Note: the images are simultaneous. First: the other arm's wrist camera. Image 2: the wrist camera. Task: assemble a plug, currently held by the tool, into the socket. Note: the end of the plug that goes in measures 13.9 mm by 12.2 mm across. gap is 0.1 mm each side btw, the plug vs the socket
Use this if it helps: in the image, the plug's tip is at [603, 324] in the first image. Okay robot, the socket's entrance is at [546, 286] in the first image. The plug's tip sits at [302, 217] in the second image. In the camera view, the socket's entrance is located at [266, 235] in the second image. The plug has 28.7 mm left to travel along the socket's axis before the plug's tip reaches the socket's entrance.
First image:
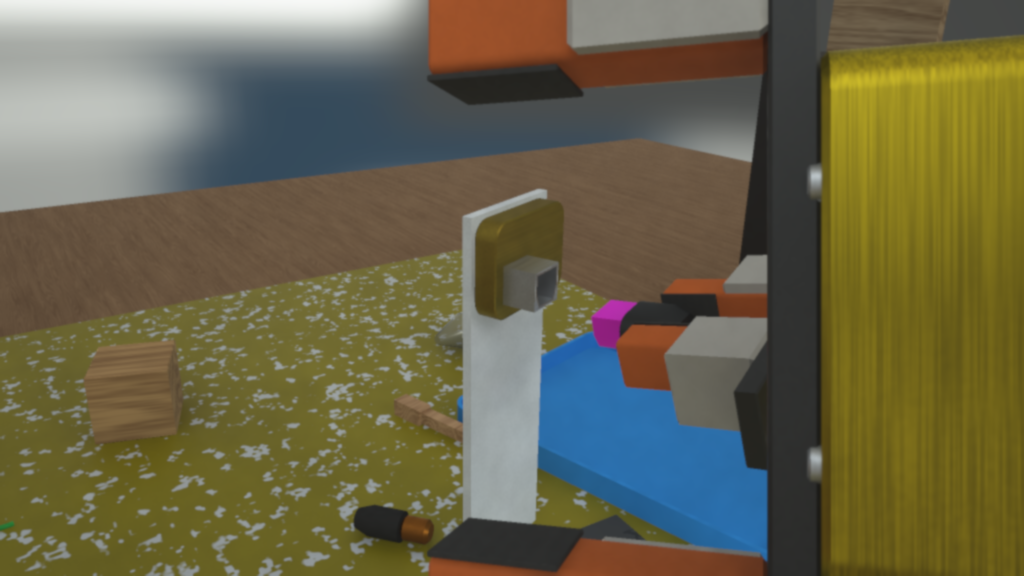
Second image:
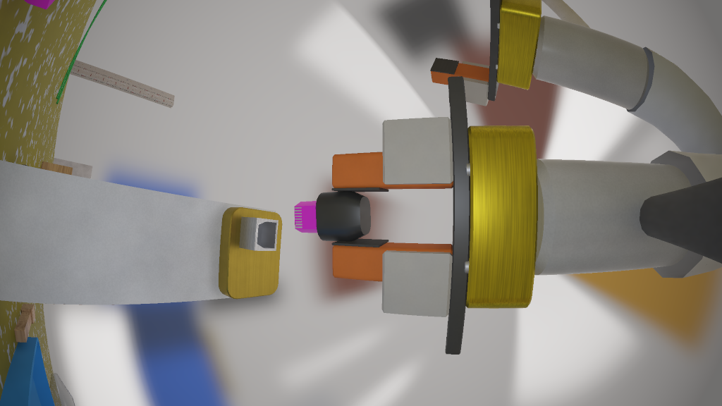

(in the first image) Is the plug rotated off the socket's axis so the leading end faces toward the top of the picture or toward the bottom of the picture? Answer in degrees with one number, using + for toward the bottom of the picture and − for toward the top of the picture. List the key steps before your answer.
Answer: Leading end at [603, 324]
10 mm back along its center line: [628, 327]
If it were straight, that would be at [629, 330]
The difference has a component of 3.0 px toward the top of the picture
At about 2.94 px/mm, that's 3.0 / 2.94 = 1.0 mm
Its rear end leans asin(1.0 / 10) = 6° that way, so its leading end points toward the bottom of the picture
Answer: 6
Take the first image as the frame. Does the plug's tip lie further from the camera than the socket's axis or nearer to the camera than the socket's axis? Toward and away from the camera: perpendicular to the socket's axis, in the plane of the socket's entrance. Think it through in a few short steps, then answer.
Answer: The first image: leading end at [603, 324], socket at [546, 286]
The second image: leading end at [302, 217], socket at [266, 235]
Let g be the gap along the axis, d the offset away from the first image's camera, and s the offset downward in the first image
s ≈ 8.1 mm
In the first image it looks 22.0 mm out along the axis: 0.89 g + 0.46 d - 0.01 s = 22.0
In the second image it looks -9.8 mm across the axis (down is positive): 0.93 d - 0.38 s = -9.8
Solving: g = 28.5 mm, d = -7.2 mm
Answer: Nearer
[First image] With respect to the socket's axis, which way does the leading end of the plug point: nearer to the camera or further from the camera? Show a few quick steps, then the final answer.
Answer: If it were straight, the plug would be seen about 67° from end-on
It's seen about 61° from end-on
Its rear end leans 67 - 61 = 6° nearer to the camera, so its leading end points further from the camera
Answer: Further
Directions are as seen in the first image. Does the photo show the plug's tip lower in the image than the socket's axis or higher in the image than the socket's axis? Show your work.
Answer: Leading end at [603, 324], socket at [546, 286]
Gap along the axis ≈ 28.7 mm
Pushed straight in, it lands at [532, 306]
Its miss has a component of 21.9 px toward the bottom of the picture
Scale that way ≈ 2.7 px/mm
Offset = 21.9 / 2.7 = 8.1 mm
Answer: Lower
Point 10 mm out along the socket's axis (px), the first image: [570, 292]
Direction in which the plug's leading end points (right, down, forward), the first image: [-0.80, -0.08, 0.60]
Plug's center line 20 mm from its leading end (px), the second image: [341, 216]
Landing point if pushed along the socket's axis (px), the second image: [261, 215]
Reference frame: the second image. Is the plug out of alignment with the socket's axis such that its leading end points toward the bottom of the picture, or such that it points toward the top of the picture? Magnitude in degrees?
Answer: 3° down
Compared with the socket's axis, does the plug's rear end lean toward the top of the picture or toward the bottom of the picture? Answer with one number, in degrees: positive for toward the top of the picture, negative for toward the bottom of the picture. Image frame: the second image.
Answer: 3
